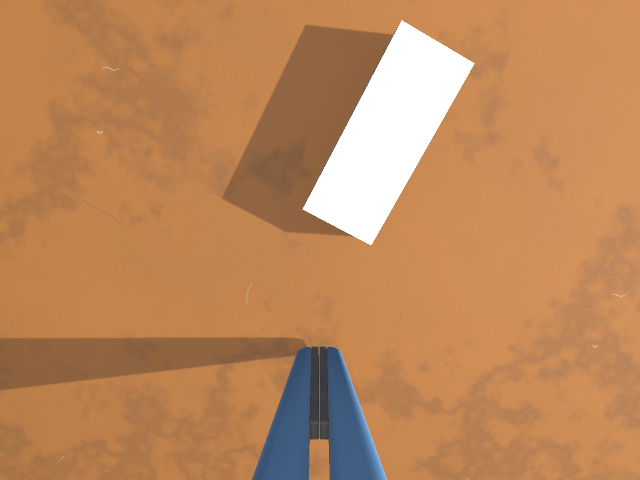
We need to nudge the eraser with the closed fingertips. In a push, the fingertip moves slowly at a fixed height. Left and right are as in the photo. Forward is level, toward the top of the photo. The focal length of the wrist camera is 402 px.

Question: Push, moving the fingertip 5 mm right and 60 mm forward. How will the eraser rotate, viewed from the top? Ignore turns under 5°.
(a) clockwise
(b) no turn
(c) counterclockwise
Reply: a
